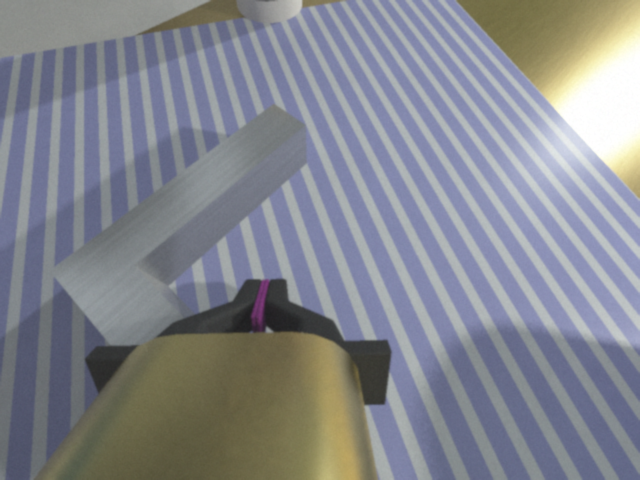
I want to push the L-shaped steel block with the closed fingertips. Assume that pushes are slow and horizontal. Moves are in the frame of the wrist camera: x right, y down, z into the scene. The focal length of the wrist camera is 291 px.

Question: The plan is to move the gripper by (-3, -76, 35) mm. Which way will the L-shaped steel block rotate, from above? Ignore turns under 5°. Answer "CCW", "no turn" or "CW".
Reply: CCW

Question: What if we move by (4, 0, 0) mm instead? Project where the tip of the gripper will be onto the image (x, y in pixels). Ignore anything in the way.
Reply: (274, 292)

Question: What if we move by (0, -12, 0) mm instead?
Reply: (266, 264)
